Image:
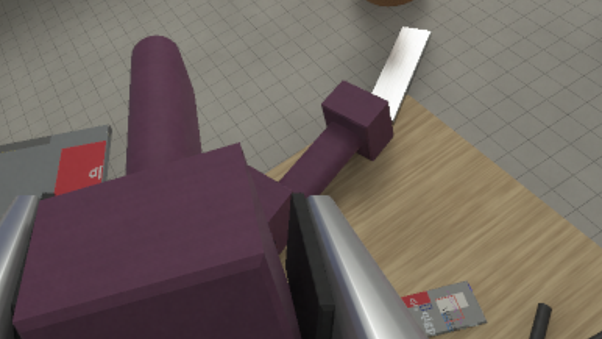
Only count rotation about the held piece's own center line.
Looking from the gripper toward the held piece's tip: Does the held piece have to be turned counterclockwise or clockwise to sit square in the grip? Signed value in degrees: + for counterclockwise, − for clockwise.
-18
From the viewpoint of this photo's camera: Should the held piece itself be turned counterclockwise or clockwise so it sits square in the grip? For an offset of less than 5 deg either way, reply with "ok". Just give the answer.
clockwise
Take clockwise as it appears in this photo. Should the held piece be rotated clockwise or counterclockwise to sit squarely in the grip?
clockwise
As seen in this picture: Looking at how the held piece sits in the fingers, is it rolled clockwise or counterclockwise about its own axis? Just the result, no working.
counterclockwise
